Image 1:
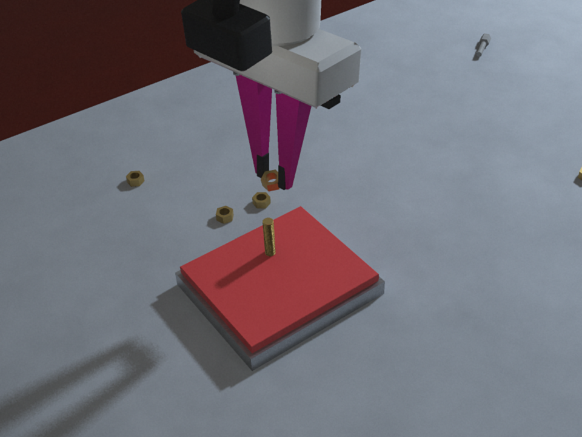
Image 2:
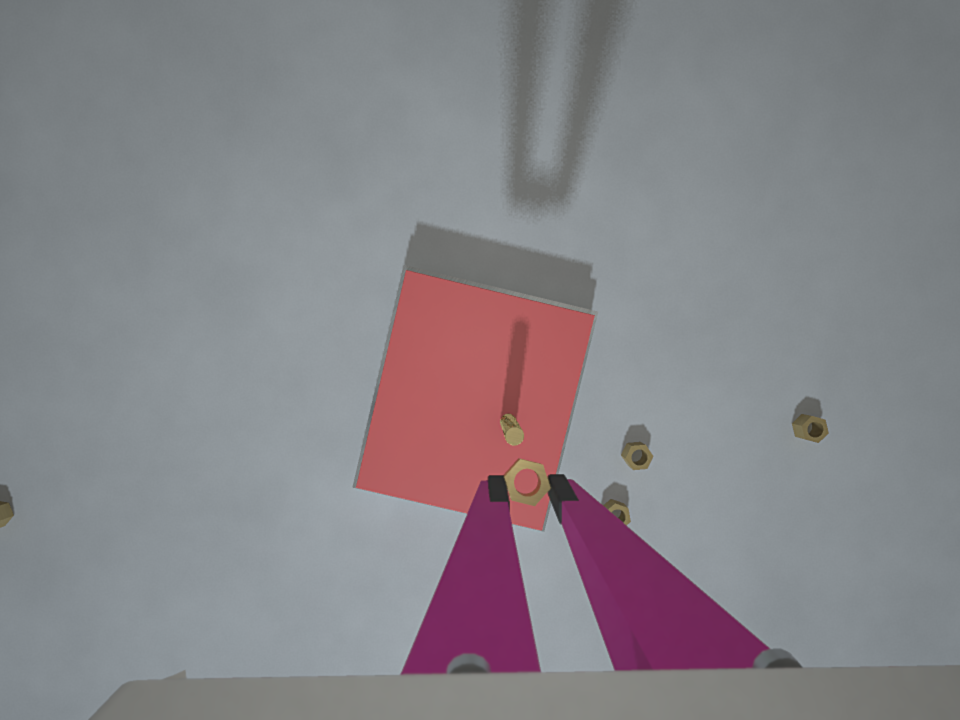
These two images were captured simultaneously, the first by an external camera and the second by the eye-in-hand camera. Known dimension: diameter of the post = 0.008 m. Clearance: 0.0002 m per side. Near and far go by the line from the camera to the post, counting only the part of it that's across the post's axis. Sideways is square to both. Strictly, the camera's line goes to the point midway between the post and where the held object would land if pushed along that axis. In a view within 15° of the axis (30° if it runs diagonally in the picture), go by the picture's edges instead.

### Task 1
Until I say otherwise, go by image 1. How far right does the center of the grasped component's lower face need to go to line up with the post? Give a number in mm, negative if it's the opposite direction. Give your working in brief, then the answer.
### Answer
Leading end at [272, 183], post at [268, 221]
Gap along the axis ≈ 28.0 mm
Pushed straight on, it lands at [274, 214]
Its miss has a component of 7.4 px right
Scale that way ≈ 1.42 px/mm
Offset = 7.4 / 1.42 = 5.2 mm
Final answer: -5.2
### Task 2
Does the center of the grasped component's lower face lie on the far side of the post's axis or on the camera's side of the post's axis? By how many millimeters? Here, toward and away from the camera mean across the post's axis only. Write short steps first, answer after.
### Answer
Image 1: leading end at [272, 183], post at [268, 221]
Image 2: leading end at [525, 480], post at [514, 436]
Let g be the gap along the axis, d the offset away from image 1's camera, and s the offset to the right in image 1
s ≈ 5.2 mm
In image 1 it looks 25.1 mm out along the axis: 0.75 g + 0.67 d = 25.1
In image 2 it looks 14.4 mm out along the axis: 0.24 g + 0.9 d + 0.35 s = 14.4
Solving: g = 27.5 mm, d = 6.6 mm
Final answer: 6.6 mm to the far side
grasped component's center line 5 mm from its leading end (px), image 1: [271, 179]
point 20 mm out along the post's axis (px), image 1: [266, 199]
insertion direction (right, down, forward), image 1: [0.03, 0.75, 0.66]
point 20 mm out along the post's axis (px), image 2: [520, 449]
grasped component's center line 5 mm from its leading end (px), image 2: [526, 481]
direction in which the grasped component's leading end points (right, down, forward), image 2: [0.01, 0.19, 0.98]
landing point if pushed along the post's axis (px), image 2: [516, 456]
